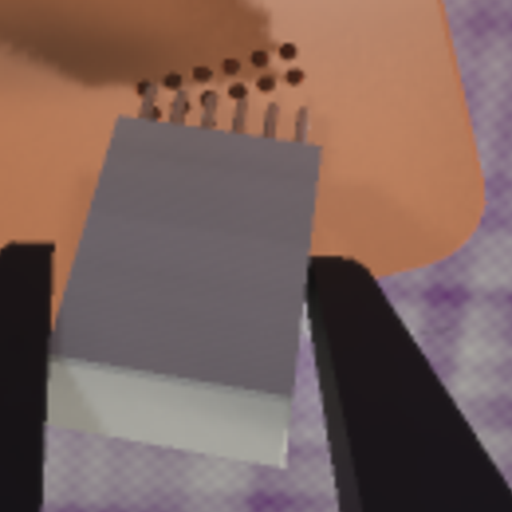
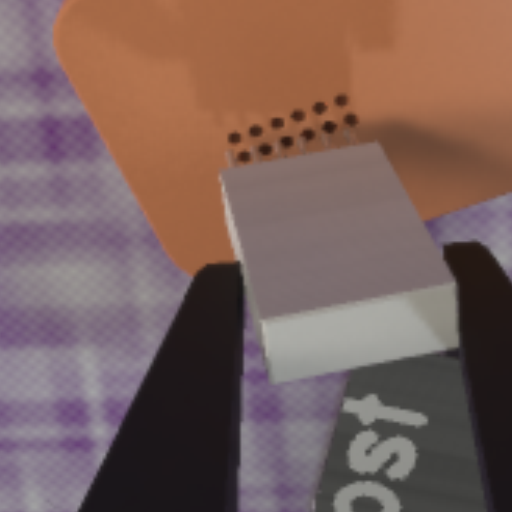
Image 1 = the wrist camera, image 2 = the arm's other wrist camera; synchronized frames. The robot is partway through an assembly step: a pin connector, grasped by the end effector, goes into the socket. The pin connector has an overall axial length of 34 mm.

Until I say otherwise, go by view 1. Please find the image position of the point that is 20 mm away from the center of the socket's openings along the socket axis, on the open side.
(251, 216)

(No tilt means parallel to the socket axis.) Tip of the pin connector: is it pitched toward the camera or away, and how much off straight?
Toward, 2°

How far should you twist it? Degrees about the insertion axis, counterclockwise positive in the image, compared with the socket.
+18

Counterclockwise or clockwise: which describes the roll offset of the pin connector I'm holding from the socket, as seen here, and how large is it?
Clockwise, 18°.

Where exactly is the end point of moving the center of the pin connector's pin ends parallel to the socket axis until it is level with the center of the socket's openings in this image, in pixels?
(219, 83)

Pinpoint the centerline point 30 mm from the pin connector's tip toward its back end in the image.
(173, 369)

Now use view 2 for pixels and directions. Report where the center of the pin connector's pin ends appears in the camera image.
(290, 154)

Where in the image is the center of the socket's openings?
(293, 129)

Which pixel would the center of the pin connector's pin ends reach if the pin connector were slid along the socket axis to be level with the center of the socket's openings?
(293, 129)

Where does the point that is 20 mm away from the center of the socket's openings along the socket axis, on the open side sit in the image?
(282, 240)

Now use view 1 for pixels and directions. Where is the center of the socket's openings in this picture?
(219, 83)

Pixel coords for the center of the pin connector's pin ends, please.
(226, 113)

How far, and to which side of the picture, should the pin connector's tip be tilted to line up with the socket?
15° to the left

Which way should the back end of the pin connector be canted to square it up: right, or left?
It should be canted right.
